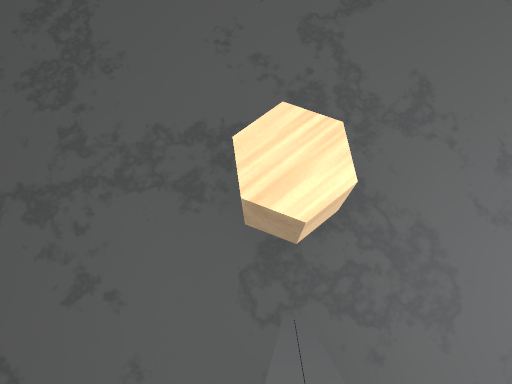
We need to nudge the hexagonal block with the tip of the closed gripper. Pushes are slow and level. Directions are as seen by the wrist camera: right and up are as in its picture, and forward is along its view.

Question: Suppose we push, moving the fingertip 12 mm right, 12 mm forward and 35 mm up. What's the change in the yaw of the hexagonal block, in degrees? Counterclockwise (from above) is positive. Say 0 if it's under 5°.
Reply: 14
